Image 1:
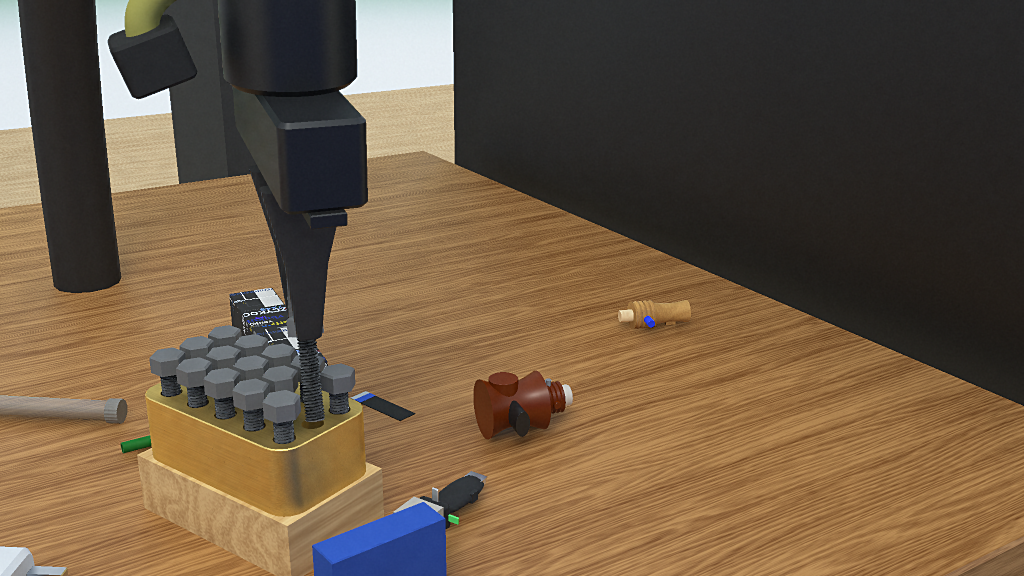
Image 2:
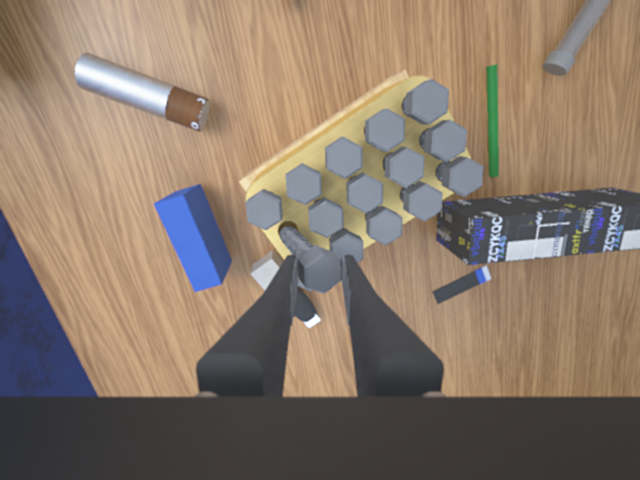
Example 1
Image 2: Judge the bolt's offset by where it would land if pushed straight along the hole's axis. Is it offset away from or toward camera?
Away

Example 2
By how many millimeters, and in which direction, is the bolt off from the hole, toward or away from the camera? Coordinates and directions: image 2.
1 mm away from the camera

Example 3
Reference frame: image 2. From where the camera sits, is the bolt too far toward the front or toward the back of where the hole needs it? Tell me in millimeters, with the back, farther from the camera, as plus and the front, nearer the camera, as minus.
+1 mm

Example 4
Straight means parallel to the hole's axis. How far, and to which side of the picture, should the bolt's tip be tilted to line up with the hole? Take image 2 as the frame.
16° to the right

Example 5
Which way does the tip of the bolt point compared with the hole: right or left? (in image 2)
Left

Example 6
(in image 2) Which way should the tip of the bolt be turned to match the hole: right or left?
Right
